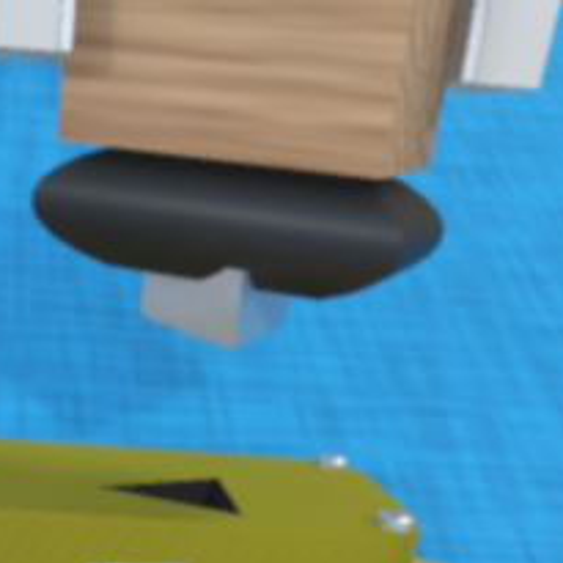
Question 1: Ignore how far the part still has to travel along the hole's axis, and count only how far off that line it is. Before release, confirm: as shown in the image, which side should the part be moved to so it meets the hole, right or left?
Left

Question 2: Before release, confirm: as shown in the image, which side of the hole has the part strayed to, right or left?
Right

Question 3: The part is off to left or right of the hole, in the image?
Right

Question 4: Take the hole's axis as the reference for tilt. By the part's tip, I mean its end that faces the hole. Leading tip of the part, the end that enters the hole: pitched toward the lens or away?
Away

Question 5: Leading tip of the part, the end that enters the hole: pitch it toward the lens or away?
Toward the lens

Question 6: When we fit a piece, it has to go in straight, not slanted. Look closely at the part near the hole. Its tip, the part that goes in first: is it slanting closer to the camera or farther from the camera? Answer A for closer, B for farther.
B
